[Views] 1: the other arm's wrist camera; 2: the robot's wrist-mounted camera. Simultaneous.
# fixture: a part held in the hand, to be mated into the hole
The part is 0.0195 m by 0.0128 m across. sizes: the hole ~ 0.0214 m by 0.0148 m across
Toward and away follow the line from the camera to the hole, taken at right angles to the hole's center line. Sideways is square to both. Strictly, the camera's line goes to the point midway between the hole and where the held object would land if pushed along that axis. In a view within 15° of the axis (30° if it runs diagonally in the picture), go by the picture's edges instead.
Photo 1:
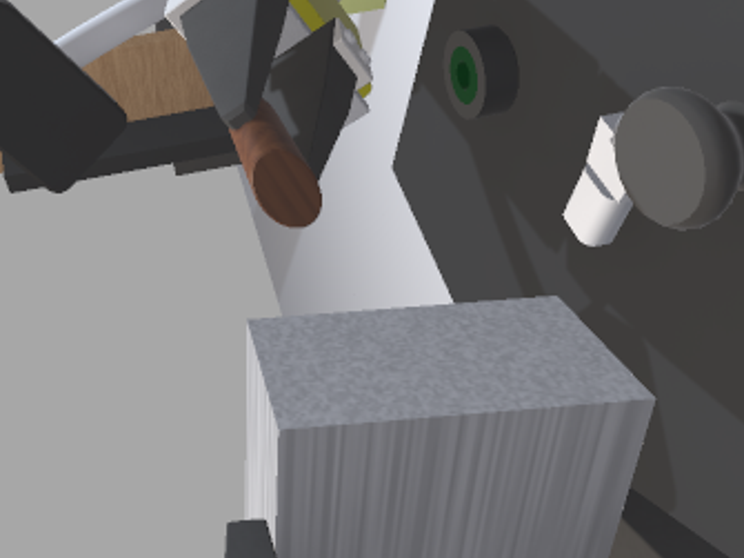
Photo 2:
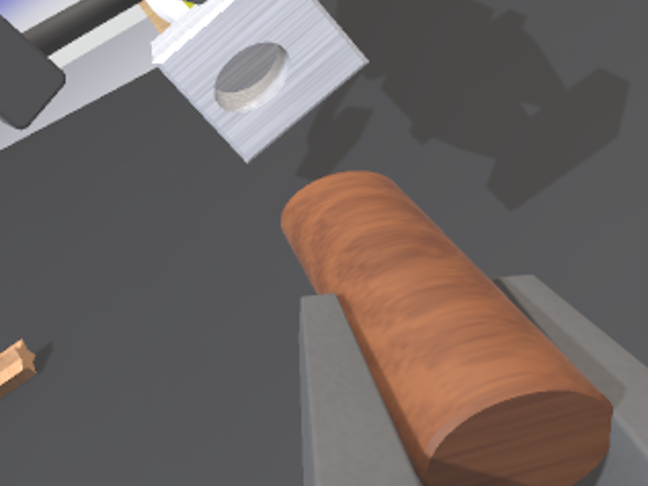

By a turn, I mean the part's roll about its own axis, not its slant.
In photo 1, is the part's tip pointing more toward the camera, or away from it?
Toward
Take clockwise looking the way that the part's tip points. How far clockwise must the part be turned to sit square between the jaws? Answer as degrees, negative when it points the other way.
6
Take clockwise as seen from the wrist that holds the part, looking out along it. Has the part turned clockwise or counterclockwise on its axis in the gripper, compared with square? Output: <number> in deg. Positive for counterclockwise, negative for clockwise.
6
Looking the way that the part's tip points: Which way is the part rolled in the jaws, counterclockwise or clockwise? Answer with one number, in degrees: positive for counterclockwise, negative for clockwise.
6
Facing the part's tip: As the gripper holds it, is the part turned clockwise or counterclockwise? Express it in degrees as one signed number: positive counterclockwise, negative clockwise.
-6
